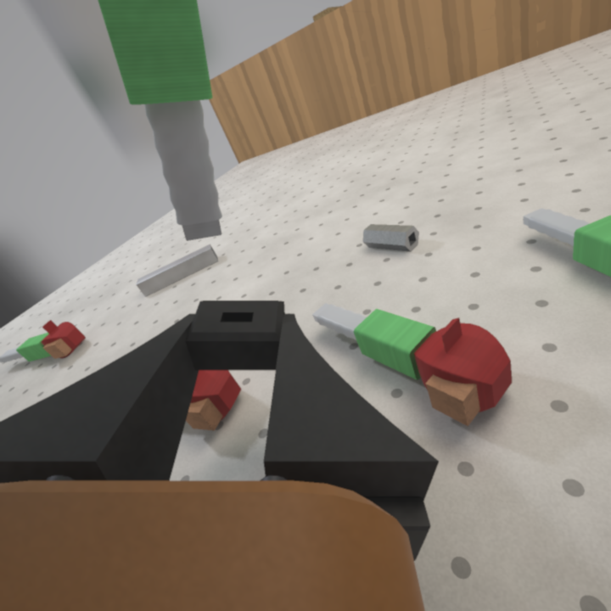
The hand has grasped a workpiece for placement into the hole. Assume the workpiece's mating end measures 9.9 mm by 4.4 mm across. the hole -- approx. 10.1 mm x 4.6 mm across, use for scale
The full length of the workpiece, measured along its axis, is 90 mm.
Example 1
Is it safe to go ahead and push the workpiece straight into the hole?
Not yet. Turn the workpiece 19° clockwise, as seen from its back end. Move the workpiece 5 mm right and 8 mm toward the camera. Then push it straight in.
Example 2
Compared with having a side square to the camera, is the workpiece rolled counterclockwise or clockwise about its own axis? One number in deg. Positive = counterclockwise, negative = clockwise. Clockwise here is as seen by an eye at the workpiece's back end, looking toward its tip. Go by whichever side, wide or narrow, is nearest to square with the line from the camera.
0
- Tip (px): (203, 234)
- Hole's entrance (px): (237, 317)
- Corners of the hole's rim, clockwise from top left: (222, 312), (253, 312), (252, 322), (220, 322)
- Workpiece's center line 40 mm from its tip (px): (163, 63)
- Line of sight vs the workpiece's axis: 61°
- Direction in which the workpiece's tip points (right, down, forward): [0.00, 0.74, 0.67]
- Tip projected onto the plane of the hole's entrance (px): (218, 304)
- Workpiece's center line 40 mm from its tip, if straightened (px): (165, 62)
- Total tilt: 2°
